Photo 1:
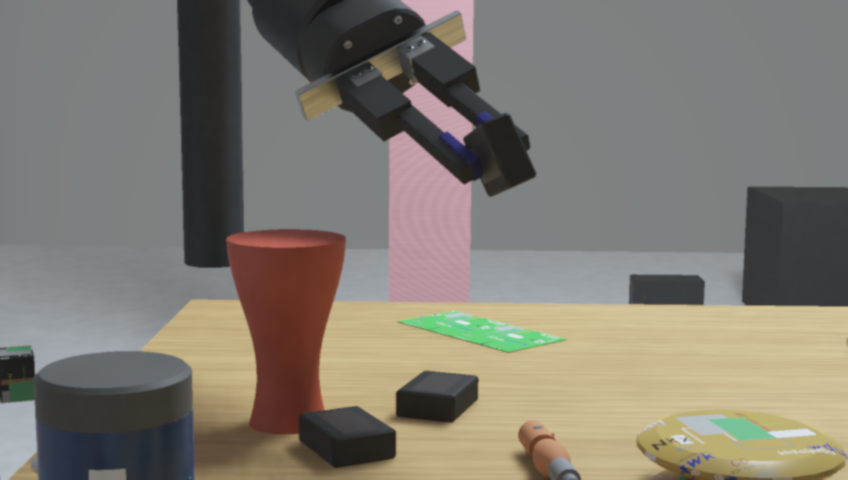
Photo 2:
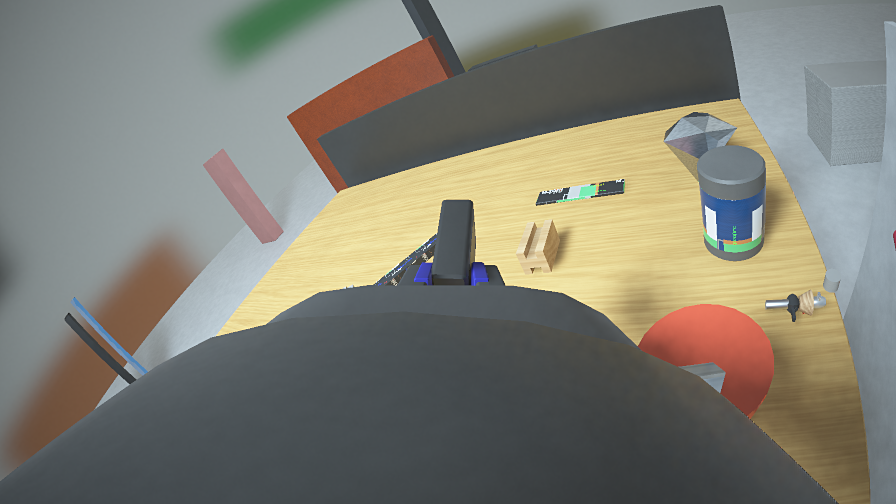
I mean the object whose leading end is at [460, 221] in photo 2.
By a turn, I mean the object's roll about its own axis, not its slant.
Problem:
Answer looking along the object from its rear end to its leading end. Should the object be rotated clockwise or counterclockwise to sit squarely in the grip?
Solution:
clockwise

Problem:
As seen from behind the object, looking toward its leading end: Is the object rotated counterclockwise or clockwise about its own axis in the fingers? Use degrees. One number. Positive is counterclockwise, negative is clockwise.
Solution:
+5

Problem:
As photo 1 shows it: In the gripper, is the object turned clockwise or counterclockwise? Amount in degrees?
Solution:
clockwise, 5°
